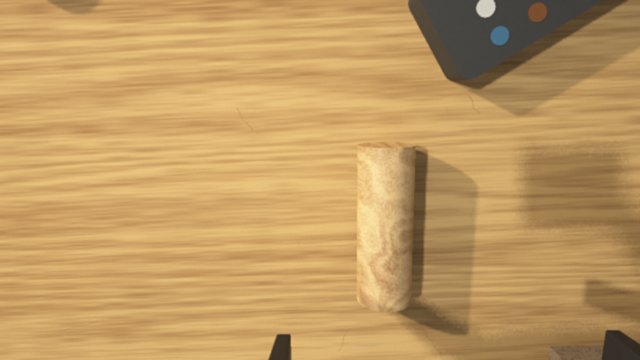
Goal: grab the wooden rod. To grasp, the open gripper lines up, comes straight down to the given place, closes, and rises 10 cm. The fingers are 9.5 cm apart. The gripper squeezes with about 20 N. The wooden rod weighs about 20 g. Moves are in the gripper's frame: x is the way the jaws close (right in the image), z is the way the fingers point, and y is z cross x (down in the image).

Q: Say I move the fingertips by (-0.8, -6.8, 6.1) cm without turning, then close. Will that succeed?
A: No
